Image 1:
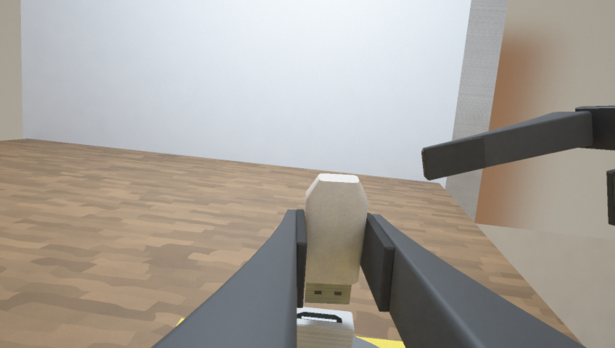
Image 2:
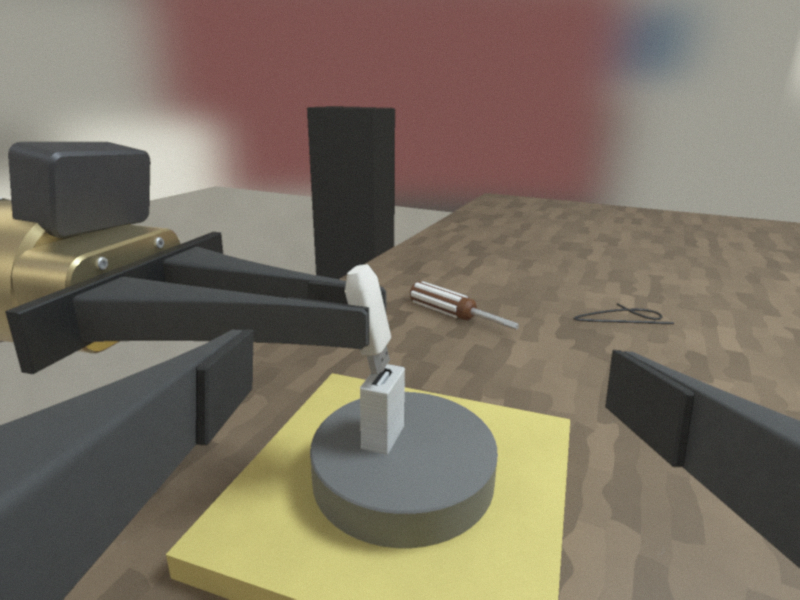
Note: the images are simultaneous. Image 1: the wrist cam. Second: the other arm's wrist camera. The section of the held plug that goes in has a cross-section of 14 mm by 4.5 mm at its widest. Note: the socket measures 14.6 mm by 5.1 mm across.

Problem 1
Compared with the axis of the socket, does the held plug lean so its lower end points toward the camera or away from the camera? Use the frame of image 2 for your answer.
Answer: toward

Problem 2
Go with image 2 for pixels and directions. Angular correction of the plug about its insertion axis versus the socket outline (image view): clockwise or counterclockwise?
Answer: clockwise

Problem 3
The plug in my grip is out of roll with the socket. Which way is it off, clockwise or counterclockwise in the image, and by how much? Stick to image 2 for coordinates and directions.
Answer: Counterclockwise, by 4.3°.

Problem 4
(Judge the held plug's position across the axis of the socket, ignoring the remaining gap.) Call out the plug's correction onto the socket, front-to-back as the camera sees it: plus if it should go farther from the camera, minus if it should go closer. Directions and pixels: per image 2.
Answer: +2 mm

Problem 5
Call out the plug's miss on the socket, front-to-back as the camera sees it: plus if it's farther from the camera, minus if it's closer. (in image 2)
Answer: -2 mm

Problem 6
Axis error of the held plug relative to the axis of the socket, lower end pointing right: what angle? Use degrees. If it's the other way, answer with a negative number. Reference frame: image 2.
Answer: 12.4

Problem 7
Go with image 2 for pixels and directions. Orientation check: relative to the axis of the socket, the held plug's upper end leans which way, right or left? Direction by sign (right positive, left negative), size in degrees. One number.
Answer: -12.4

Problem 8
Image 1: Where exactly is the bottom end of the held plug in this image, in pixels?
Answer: (326, 299)

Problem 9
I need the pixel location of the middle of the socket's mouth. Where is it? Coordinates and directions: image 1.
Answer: (319, 316)

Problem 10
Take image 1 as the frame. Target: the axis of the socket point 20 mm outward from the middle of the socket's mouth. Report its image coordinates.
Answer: (325, 257)

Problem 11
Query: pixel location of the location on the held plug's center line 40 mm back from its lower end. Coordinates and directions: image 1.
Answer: (338, 184)

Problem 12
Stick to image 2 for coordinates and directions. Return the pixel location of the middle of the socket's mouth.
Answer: (383, 376)

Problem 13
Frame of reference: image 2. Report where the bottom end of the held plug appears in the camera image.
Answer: (381, 366)

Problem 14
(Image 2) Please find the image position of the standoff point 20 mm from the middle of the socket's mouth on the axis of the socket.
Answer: (382, 333)

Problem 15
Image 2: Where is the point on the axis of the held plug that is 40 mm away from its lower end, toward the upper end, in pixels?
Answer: (359, 274)

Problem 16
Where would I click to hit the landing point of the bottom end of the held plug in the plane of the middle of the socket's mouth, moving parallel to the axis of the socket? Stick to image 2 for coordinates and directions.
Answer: (381, 379)

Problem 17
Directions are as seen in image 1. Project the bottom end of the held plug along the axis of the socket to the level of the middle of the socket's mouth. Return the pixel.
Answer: (324, 317)

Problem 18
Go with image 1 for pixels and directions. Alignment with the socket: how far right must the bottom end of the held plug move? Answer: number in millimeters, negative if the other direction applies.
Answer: -2

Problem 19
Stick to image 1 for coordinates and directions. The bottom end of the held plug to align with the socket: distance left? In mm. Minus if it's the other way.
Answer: 2
